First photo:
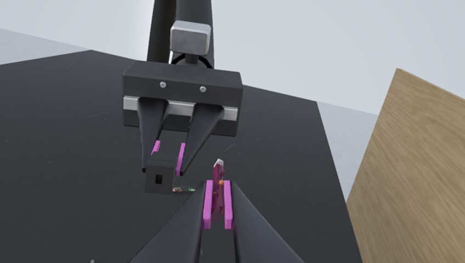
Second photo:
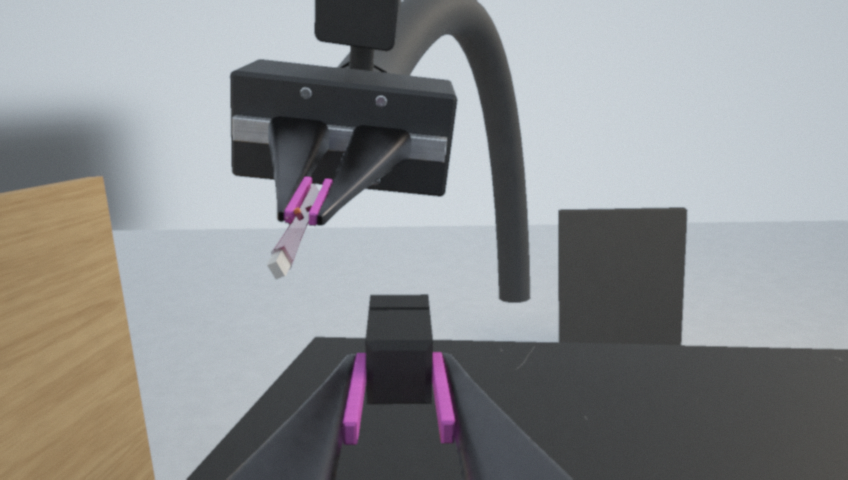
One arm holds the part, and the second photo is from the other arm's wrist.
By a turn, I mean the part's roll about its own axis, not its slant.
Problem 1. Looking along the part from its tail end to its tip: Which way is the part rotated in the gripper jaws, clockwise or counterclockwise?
clockwise
